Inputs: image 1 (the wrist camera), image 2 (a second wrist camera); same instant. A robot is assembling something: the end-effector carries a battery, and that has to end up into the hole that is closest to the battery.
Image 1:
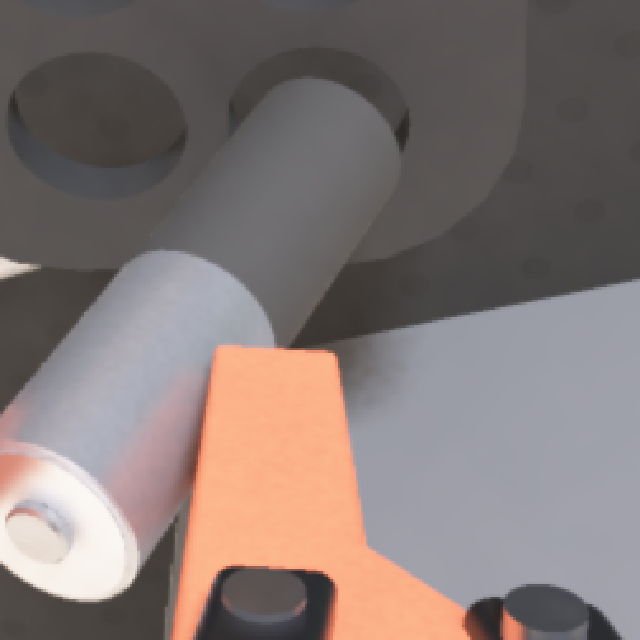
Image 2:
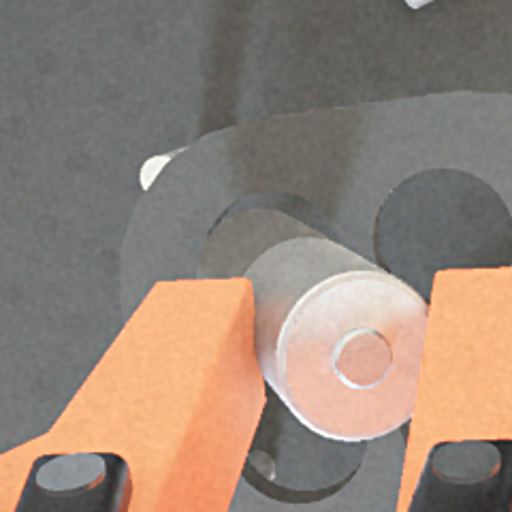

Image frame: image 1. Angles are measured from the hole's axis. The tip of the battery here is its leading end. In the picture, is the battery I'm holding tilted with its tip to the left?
No
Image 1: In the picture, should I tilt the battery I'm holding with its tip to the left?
Yes
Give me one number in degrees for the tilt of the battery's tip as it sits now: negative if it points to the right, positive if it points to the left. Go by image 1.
-21.7°
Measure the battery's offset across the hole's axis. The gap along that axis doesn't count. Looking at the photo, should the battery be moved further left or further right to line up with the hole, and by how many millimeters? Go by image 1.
Further left, 1.0 mm
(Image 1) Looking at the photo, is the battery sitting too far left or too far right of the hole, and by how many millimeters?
Too far right, 1.0 mm
